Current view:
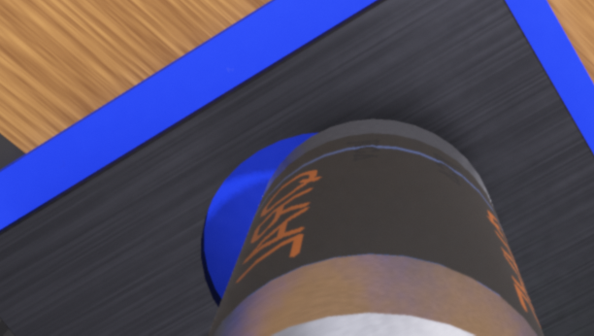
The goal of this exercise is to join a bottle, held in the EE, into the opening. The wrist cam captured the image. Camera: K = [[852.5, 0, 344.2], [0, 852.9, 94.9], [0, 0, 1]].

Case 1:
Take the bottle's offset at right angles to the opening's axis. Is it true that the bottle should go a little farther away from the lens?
Yes
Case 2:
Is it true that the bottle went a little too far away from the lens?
No
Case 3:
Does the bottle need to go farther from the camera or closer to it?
Farther from the camera, by 9.9 mm.
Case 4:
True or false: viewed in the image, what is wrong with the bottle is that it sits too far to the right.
True
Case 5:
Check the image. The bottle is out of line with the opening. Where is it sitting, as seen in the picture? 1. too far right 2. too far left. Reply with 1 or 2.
1
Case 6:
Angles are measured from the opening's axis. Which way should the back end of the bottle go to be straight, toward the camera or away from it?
Away from the camera, by 5°.
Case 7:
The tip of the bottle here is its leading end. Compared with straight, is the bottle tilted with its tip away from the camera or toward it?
It's tilted with its tip away from the camera.
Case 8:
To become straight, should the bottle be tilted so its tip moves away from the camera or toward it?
It should be tilted so its tip moves toward the camera.
